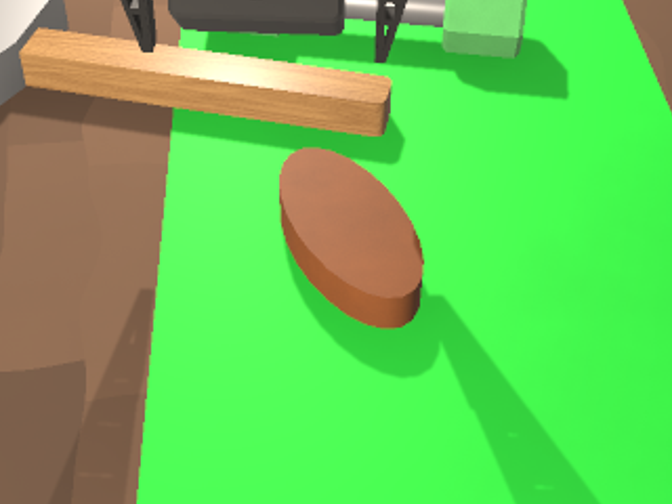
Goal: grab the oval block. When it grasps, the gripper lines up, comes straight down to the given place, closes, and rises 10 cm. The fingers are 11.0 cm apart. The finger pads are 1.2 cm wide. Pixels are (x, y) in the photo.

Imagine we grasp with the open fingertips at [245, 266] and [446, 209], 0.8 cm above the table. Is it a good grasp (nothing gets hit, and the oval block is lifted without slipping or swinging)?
Yes.
